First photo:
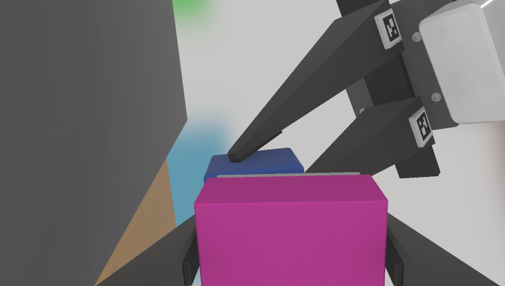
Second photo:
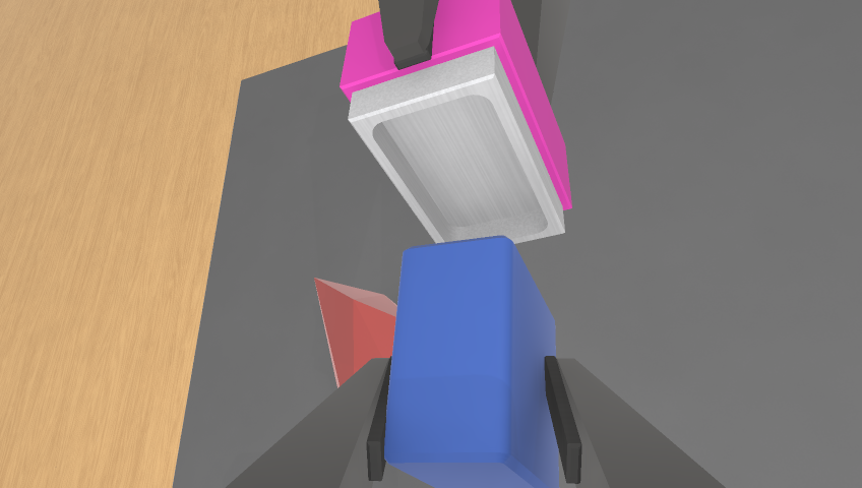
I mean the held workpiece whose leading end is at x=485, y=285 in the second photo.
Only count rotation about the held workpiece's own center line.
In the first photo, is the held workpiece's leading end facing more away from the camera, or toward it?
toward

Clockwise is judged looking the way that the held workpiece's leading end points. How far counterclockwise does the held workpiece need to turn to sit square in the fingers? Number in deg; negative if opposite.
-18
